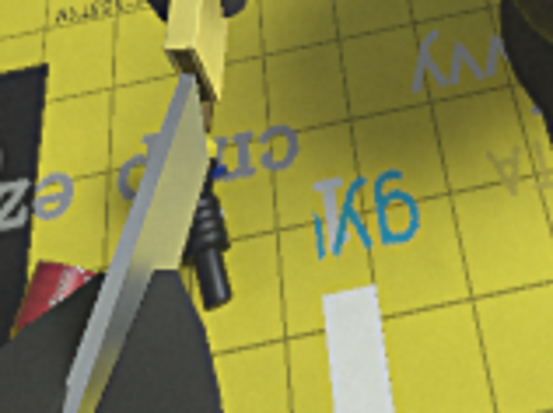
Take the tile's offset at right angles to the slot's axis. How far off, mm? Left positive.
-1.4 mm

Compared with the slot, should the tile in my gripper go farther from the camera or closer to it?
It should go closer to the camera.

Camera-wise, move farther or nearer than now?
Nearer

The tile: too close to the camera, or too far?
Too far

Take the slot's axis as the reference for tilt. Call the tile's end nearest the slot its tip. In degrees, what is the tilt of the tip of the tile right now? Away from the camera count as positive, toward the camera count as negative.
+16°

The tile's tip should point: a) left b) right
a

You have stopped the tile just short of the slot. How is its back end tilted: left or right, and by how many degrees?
Left, 12°

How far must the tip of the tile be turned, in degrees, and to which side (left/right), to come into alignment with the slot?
12 degrees, left
